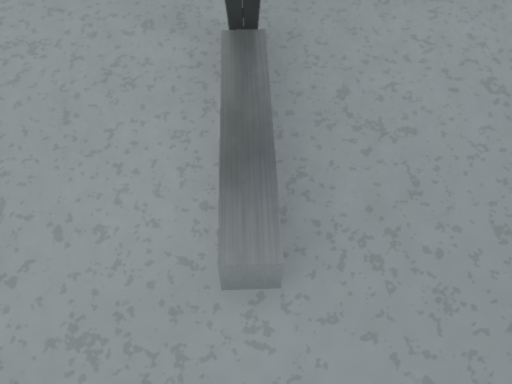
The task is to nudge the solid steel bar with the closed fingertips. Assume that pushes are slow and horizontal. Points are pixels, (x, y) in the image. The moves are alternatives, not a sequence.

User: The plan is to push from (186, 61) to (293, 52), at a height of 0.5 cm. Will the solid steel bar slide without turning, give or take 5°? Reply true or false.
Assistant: false

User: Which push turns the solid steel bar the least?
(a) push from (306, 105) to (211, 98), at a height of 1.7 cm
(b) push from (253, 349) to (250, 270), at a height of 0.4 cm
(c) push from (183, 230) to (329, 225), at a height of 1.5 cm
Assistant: (b)

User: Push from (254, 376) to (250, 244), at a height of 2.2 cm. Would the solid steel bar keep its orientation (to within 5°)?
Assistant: Yes.
